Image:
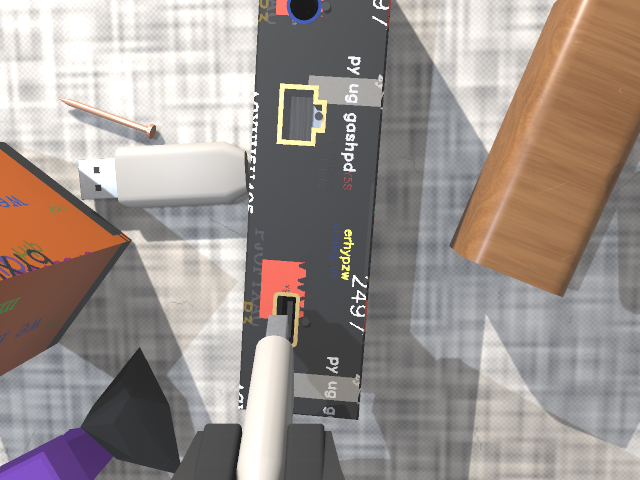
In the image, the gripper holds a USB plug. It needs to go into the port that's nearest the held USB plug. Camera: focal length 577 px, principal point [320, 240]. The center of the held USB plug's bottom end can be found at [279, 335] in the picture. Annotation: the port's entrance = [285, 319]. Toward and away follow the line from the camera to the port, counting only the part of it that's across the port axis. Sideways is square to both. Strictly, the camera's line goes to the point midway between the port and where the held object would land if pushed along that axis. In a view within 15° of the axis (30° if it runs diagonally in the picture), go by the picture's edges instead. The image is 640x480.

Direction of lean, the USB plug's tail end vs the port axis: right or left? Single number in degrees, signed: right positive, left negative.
+12
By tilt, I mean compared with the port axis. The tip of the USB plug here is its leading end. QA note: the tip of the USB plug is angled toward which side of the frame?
Left
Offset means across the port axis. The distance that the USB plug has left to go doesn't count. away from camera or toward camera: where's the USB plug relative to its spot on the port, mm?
away from camera, 1 mm
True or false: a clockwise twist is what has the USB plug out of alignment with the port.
False
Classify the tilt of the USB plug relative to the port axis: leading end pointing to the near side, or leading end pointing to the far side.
Near side
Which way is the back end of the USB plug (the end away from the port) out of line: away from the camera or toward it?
Away from the camera
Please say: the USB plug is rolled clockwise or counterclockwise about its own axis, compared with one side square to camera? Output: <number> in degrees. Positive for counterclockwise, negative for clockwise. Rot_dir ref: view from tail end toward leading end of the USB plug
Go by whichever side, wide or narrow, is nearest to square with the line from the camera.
+7
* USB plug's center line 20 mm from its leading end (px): [272, 394]
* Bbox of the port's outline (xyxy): [274, 295, 296, 343]
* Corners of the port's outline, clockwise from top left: [277, 295], [296, 296], [293, 343], [274, 342]
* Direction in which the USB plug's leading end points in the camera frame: [0.00, -0.45, 0.89]
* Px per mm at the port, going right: 3.9
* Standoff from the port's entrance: 11 mm
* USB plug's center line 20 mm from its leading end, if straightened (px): [265, 363]
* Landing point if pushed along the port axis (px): [285, 323]
